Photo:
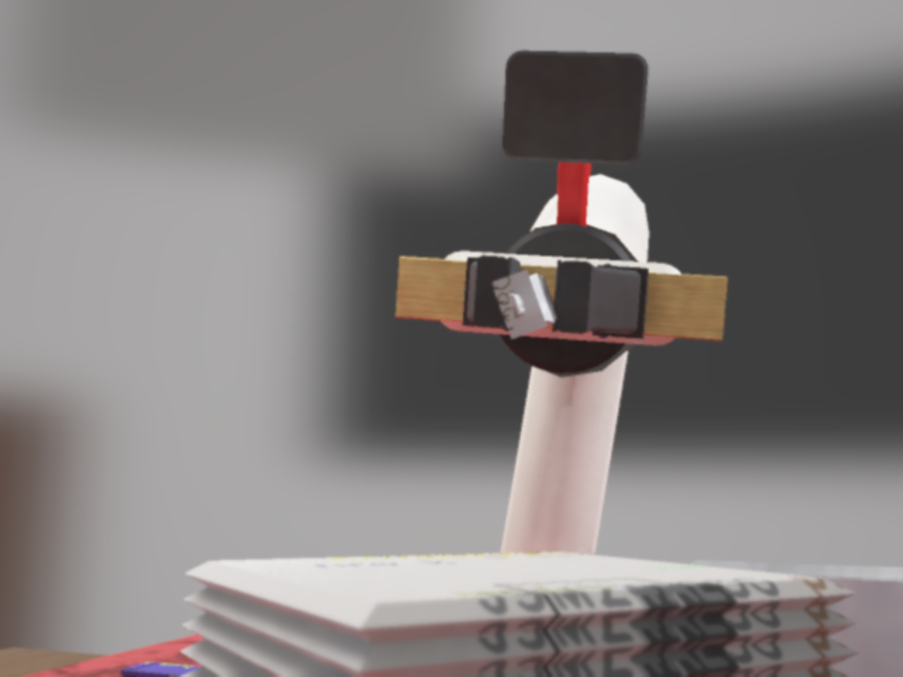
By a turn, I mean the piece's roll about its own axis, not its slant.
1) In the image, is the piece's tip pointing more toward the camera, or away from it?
toward
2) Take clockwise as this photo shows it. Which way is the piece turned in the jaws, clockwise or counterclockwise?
counterclockwise
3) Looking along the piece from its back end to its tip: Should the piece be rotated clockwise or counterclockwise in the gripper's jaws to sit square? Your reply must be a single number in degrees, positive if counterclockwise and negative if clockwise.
24
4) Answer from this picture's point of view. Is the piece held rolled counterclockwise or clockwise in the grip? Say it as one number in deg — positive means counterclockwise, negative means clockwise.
24
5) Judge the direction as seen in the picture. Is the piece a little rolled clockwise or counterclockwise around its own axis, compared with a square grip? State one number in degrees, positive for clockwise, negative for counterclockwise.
-24
